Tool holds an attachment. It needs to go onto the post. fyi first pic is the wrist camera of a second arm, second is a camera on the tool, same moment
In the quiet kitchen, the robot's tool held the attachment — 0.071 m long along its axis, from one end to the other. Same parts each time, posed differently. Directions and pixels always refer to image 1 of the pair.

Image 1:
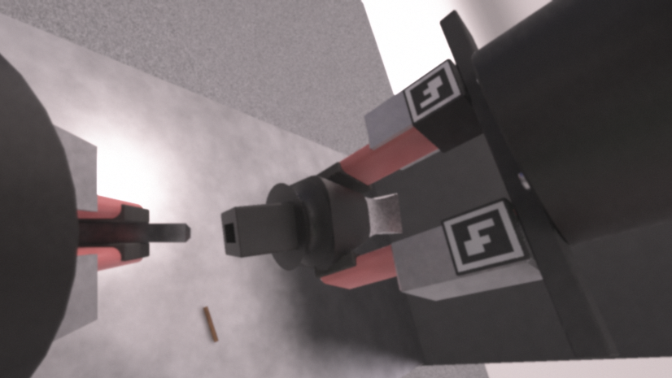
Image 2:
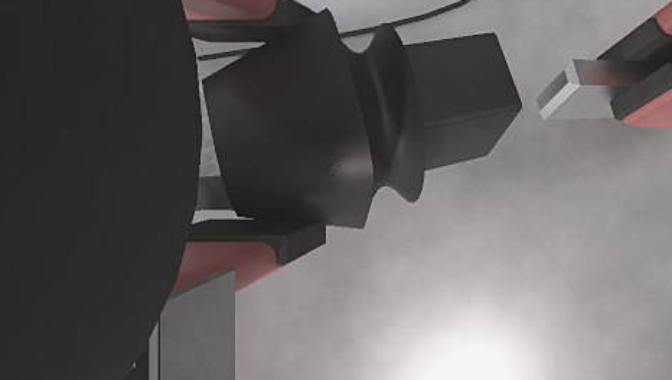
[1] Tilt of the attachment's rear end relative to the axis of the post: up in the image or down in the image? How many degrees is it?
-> 7° up
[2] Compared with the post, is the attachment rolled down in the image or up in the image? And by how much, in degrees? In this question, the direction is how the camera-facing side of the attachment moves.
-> 1° up
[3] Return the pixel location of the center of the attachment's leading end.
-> [229, 233]
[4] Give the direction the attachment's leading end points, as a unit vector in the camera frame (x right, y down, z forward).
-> [-0.94, 0.12, -0.32]

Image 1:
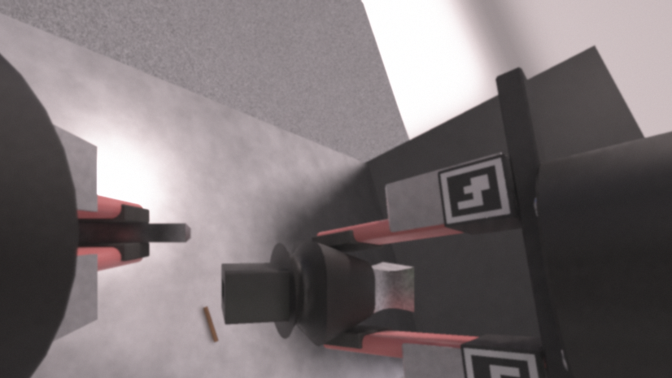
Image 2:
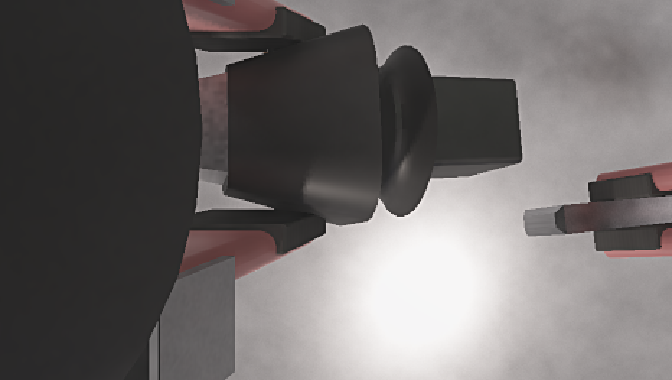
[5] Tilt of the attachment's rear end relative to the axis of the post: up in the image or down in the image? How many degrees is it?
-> 0°
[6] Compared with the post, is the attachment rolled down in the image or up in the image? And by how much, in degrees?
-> 0°
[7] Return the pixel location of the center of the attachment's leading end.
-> [222, 290]
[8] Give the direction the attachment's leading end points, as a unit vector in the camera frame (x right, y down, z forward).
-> [-0.98, 0.00, -0.19]

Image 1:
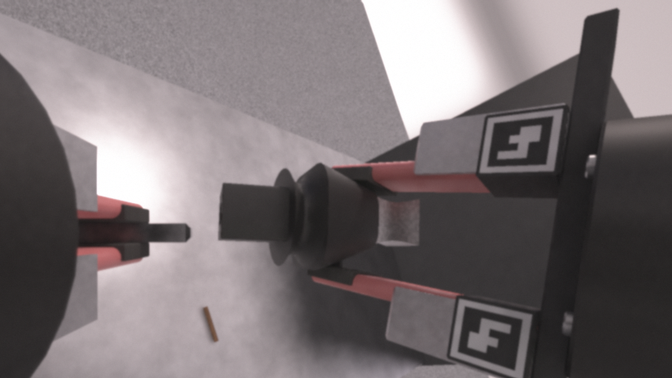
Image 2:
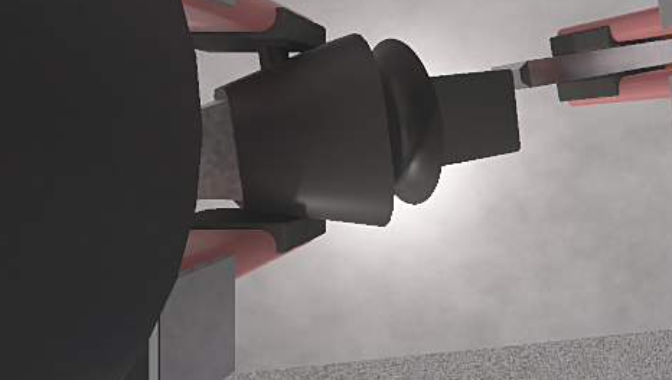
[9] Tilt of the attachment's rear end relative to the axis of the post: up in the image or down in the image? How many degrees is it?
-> 3° down
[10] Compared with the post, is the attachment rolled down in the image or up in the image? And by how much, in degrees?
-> 3° up
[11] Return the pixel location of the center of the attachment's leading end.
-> [220, 214]
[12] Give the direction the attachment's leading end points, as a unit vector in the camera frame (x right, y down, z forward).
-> [-0.98, -0.04, -0.18]

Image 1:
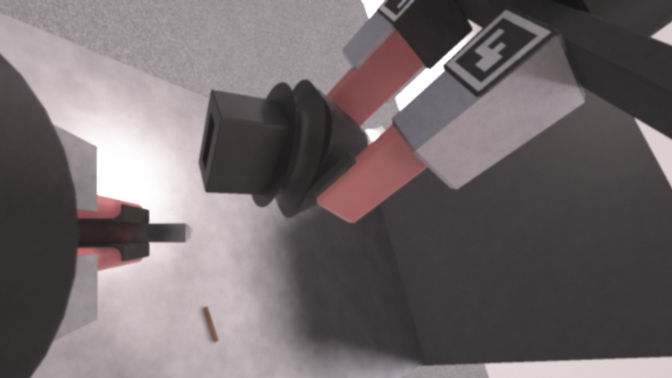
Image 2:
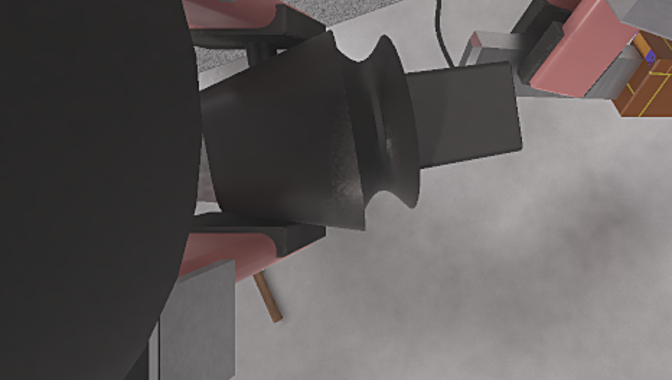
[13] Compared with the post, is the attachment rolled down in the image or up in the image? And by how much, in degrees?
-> 42° up
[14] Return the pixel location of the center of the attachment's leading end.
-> [207, 143]
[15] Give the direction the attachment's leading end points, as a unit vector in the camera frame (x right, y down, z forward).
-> [-0.92, 0.01, -0.40]

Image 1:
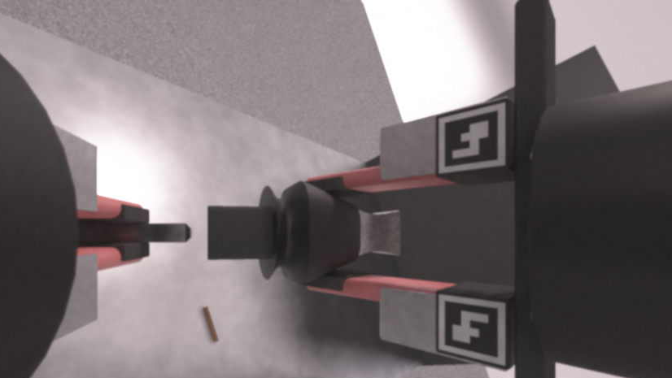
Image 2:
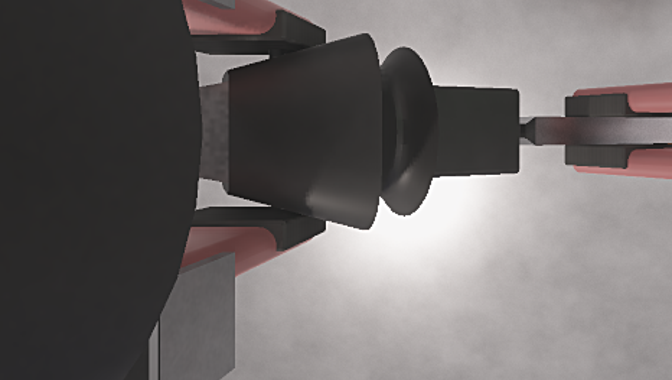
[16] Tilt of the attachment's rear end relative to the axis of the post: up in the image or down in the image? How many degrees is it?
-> 0°
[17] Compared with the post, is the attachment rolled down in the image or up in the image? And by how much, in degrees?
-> 0°
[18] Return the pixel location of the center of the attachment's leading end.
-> [207, 232]
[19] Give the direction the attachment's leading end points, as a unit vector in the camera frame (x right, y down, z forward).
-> [-0.98, 0.00, -0.19]
